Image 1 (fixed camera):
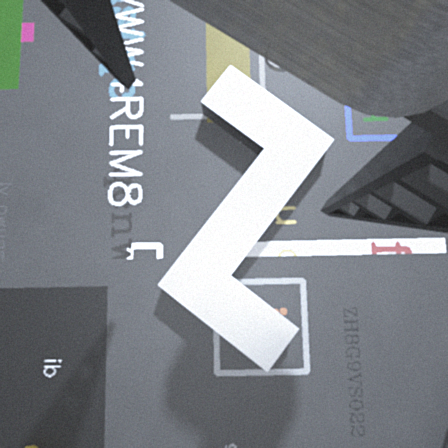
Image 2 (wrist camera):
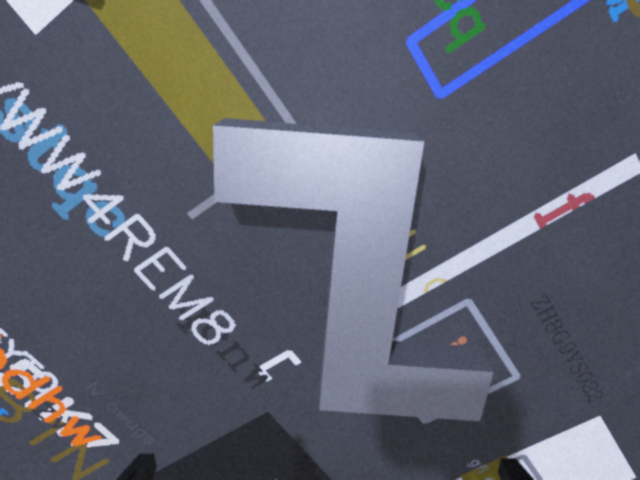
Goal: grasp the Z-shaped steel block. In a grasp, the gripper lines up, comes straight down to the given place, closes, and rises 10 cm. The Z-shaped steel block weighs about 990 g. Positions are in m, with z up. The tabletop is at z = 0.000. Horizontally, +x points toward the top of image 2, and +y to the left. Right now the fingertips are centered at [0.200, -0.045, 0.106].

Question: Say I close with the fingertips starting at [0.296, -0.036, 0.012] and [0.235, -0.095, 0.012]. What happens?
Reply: It slips out as the fingers close.
